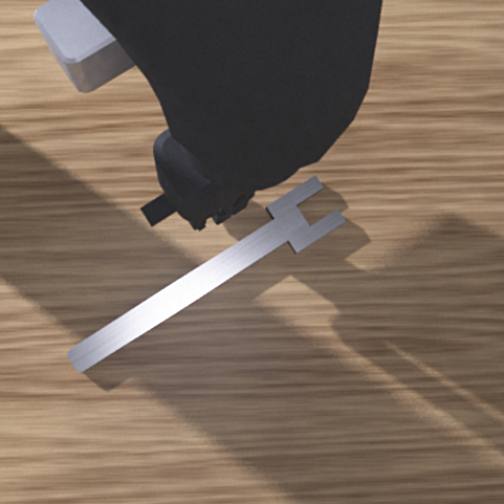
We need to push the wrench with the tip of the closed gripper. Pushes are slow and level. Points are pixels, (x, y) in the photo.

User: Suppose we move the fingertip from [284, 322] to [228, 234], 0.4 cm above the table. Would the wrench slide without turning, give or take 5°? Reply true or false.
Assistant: false
